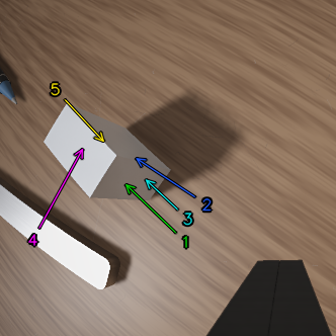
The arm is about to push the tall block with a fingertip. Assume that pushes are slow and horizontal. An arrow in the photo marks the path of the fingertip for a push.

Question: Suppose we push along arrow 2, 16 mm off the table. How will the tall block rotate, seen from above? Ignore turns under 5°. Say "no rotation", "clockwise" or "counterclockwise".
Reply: counterclockwise
